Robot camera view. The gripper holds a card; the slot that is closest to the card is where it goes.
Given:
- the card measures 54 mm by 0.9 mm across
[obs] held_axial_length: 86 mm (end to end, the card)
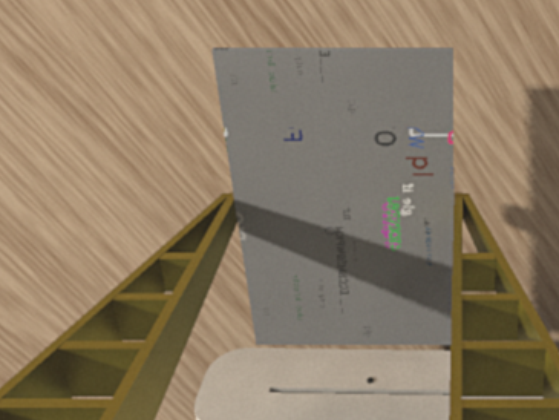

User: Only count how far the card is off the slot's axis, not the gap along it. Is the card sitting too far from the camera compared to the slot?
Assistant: Yes

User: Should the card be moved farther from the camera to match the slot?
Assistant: No

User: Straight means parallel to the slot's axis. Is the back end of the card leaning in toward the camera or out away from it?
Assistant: away

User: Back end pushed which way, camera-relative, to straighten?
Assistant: Toward the camera.

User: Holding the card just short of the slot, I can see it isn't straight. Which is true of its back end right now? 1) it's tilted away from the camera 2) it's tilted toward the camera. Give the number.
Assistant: 1

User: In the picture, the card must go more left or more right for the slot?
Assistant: More right

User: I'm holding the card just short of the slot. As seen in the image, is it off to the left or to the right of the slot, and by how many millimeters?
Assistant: To the left, 3 mm
